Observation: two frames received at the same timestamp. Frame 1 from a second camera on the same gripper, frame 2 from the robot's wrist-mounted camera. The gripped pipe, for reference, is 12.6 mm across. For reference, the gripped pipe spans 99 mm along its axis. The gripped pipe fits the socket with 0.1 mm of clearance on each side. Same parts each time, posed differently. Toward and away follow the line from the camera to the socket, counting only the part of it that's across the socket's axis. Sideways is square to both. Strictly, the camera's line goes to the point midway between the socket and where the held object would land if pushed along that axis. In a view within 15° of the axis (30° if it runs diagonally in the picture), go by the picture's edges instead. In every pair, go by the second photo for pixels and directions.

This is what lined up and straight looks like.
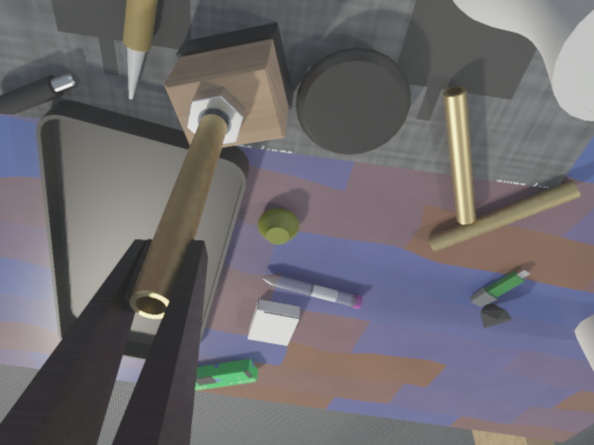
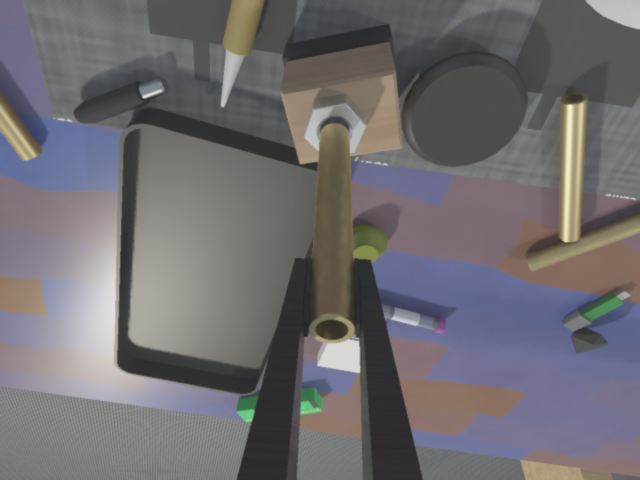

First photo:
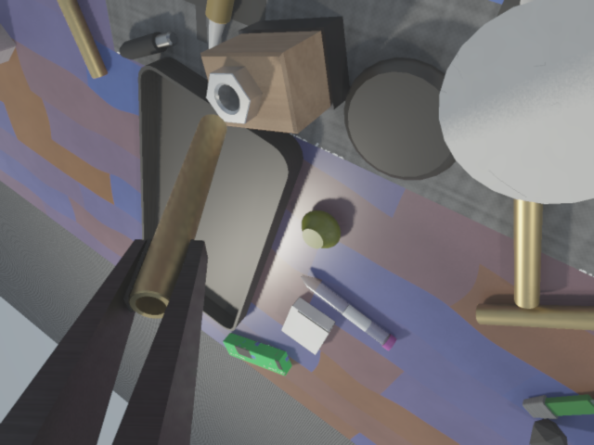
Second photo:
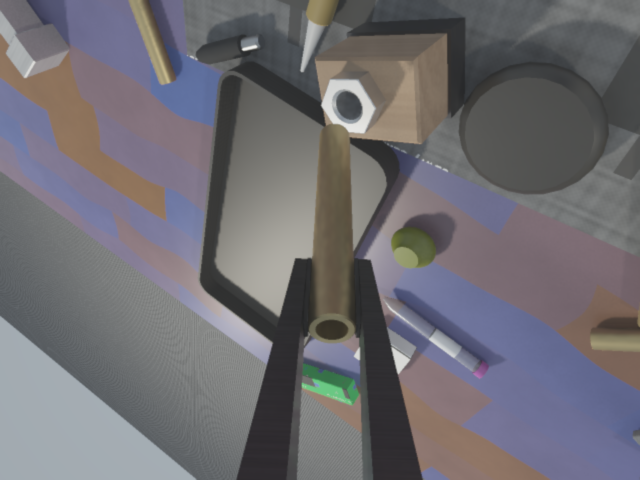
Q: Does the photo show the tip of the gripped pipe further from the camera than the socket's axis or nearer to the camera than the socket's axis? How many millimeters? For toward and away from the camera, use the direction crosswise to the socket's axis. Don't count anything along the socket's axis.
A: further, 3.8 mm
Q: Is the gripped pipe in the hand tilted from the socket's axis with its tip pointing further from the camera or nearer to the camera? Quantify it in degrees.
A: further, 21.5 degrees

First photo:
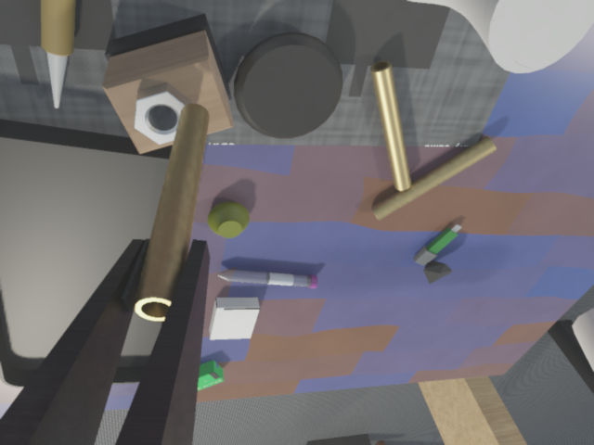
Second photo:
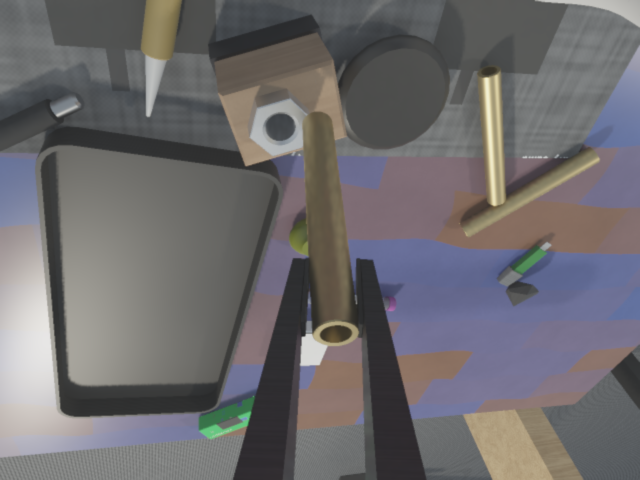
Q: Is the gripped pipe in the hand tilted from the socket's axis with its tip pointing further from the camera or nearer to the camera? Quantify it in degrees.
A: nearer, 1.1 degrees

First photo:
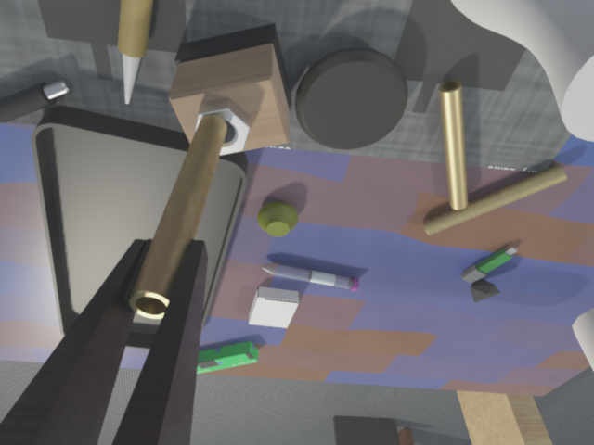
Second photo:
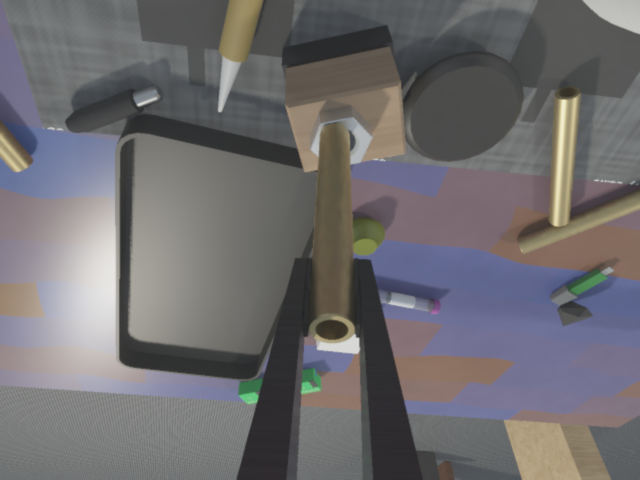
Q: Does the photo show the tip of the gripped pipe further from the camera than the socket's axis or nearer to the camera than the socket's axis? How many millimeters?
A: nearer, 4.9 mm
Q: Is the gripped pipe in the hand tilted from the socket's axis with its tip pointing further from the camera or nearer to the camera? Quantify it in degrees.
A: further, 4.8 degrees

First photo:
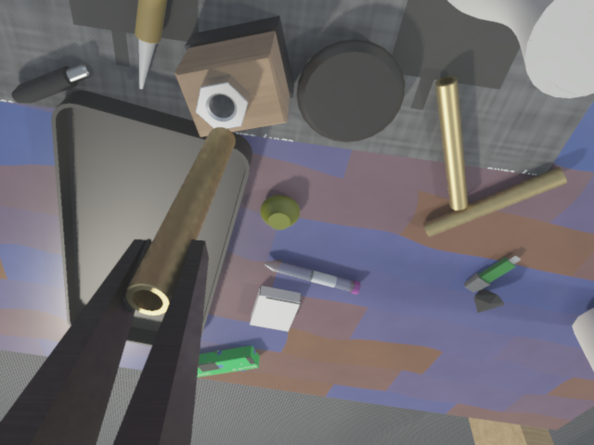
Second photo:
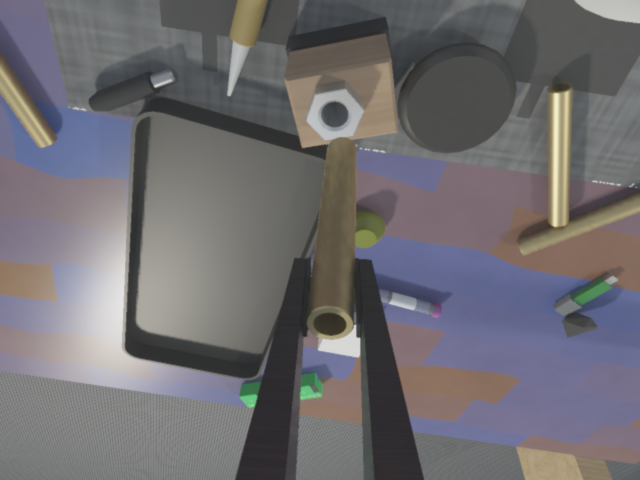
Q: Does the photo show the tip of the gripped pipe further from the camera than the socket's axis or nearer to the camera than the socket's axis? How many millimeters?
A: further, 4.4 mm
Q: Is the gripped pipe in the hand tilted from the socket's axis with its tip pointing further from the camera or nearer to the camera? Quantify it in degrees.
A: further, 4.7 degrees
